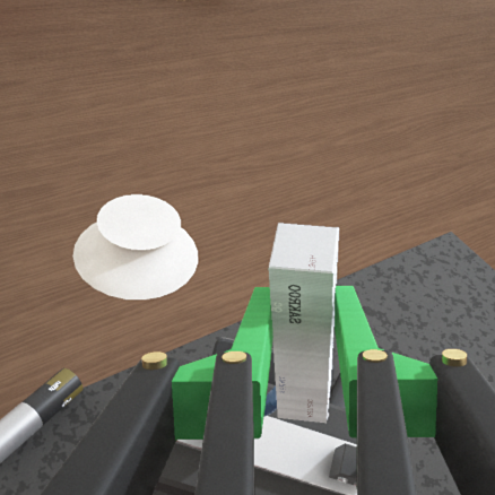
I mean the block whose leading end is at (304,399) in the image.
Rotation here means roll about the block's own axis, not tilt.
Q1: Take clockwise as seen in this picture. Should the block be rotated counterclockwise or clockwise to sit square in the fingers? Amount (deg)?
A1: 7 degrees counterclockwise
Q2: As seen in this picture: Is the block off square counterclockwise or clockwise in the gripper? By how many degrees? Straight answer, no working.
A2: 7 degrees clockwise
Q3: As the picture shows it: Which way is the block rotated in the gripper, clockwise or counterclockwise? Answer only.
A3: Clockwise
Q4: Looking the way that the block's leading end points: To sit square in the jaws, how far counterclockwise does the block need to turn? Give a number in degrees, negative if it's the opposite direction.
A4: +7
